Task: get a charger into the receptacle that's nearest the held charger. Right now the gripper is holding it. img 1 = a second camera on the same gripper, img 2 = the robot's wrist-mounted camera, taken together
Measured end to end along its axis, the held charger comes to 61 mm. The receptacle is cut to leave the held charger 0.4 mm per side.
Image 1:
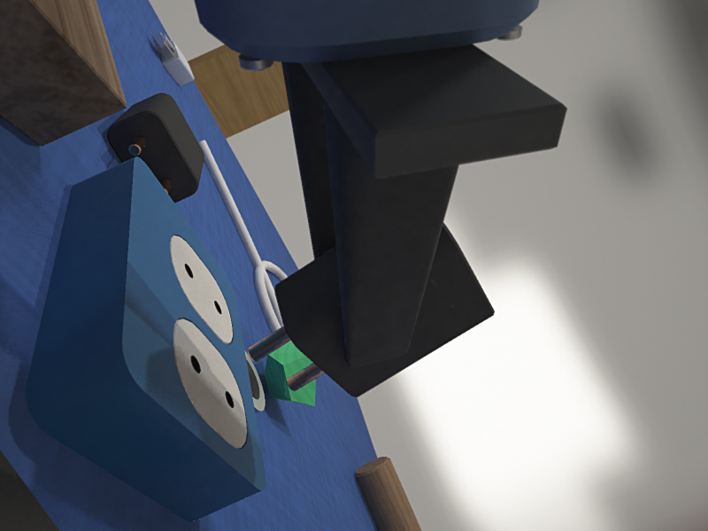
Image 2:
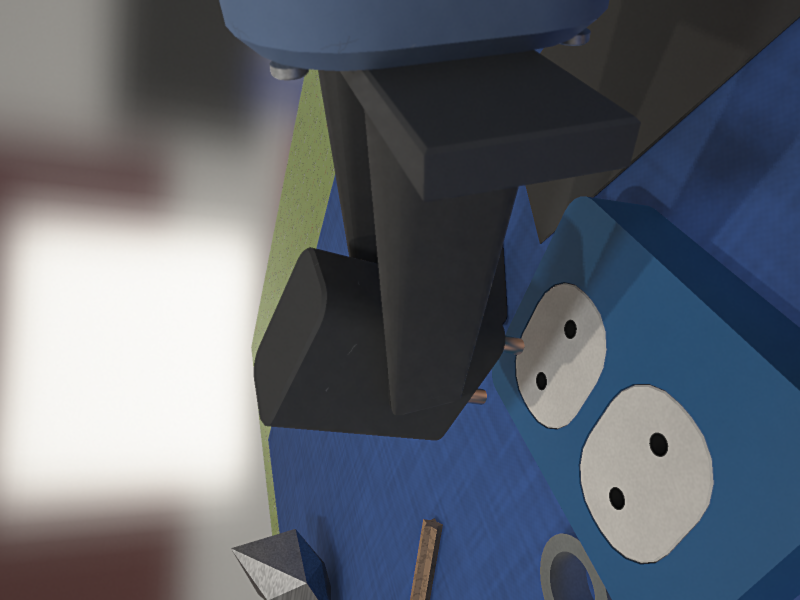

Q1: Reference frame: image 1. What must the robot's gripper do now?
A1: Tilt the charger's back end 7° down in the image and 7° away from the camera, pivoting on its tip. Shift the charger 3.7 mm up in the image and 4.8 mm toward the camera. Then guide it straight in.
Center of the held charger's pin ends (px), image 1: (271, 371)
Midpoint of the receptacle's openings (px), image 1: (213, 382)
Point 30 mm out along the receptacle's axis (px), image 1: (313, 337)
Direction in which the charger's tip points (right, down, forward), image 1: [-0.84, 0.53, 0.12]
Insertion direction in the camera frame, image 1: [-0.91, 0.41, 0.01]
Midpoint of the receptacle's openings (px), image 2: (555, 356)
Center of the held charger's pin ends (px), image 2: (501, 372)
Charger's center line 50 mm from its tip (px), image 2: (331, 344)
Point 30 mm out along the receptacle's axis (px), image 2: (458, 354)
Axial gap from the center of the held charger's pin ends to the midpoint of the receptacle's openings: 14.9 mm
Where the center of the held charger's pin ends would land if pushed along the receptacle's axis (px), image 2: (546, 372)
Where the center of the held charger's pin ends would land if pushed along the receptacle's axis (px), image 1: (223, 392)

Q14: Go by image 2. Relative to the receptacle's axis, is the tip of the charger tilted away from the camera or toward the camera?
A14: Away

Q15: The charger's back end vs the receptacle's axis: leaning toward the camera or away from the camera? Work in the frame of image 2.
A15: Toward

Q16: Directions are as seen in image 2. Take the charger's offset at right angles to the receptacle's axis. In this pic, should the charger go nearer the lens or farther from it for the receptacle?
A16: Nearer

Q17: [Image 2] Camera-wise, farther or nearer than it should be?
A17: Farther
